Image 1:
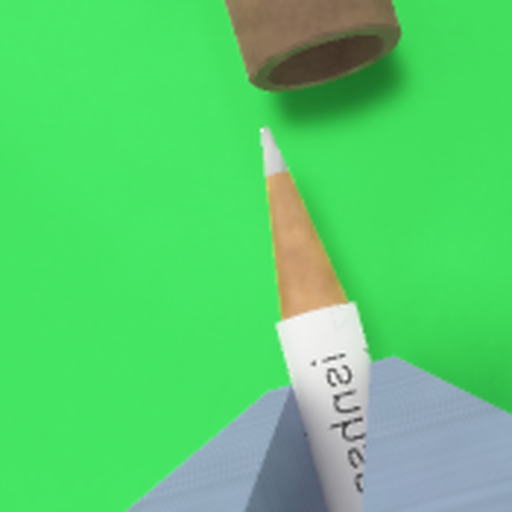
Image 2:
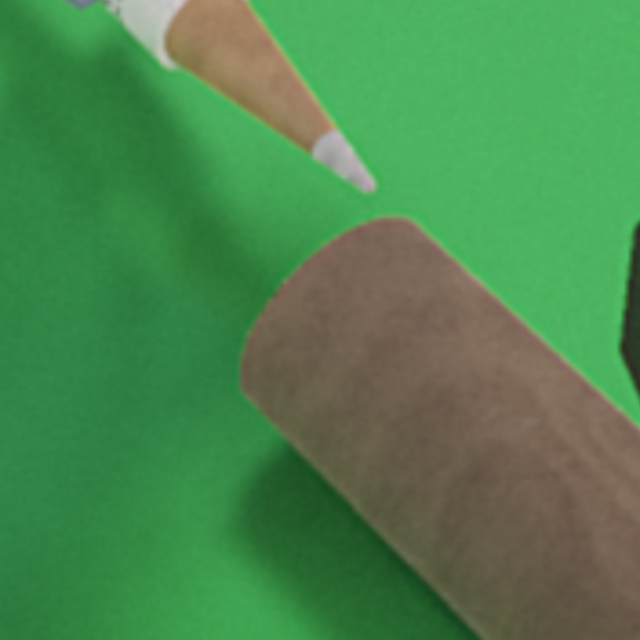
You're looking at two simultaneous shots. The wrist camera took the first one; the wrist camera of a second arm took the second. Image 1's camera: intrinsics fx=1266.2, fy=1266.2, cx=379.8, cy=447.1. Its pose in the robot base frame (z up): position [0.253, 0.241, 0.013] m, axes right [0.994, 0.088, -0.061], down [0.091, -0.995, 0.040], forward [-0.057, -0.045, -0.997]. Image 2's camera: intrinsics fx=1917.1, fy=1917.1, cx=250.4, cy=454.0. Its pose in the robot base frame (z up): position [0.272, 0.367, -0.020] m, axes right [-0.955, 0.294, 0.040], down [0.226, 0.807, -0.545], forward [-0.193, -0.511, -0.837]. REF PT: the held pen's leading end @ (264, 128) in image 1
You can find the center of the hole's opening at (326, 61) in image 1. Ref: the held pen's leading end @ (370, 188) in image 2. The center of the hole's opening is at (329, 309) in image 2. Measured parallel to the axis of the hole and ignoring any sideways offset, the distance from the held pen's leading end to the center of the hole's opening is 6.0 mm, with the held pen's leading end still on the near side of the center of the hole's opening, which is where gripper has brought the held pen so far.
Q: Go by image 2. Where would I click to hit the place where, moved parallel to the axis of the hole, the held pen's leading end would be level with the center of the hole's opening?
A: (419, 233)

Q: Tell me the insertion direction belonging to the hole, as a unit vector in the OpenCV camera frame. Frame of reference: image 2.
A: [0.64, 0.66, -0.40]

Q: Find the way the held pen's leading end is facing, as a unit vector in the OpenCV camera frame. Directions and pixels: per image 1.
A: [-0.26, -0.96, -0.02]

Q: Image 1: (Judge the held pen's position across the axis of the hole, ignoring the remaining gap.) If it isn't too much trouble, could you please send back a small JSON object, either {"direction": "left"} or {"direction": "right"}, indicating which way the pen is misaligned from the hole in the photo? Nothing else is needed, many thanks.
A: {"direction": "left"}

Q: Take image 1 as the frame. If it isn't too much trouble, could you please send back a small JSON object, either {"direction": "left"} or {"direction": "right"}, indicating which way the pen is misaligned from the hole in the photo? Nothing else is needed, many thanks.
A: {"direction": "left"}

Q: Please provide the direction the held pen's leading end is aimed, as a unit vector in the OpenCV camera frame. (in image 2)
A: [0.61, 0.68, -0.41]

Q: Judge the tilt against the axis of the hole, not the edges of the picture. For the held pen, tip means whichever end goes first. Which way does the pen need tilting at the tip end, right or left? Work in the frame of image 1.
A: Left

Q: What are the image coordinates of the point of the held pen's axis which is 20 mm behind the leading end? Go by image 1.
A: (309, 290)

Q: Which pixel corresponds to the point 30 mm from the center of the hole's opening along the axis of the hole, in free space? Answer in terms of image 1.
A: (400, 297)

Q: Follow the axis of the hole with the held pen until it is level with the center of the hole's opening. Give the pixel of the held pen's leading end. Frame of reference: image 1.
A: (249, 80)

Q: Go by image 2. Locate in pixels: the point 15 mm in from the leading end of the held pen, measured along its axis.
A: (259, 78)

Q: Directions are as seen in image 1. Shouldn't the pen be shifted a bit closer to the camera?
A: No

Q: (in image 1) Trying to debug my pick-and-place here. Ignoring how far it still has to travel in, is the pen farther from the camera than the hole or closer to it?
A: Closer

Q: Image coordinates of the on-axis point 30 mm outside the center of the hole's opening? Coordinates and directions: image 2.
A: (103, 91)
